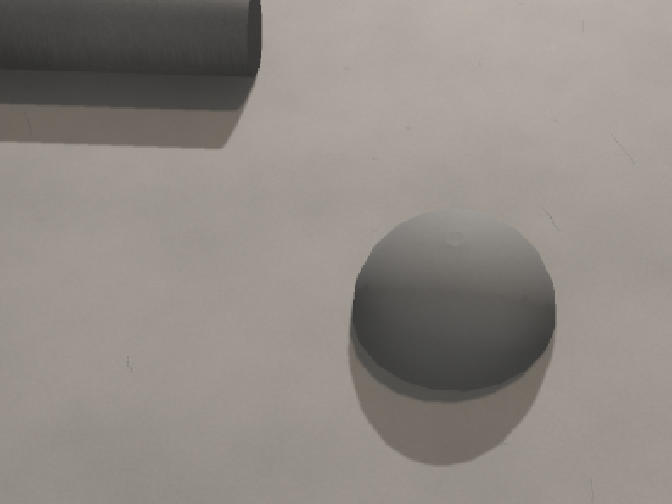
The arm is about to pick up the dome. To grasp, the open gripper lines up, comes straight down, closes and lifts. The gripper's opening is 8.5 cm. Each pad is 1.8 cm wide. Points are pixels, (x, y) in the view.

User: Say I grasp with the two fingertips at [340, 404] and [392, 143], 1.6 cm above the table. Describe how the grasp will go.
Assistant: It slips out of the fingers as they lift.
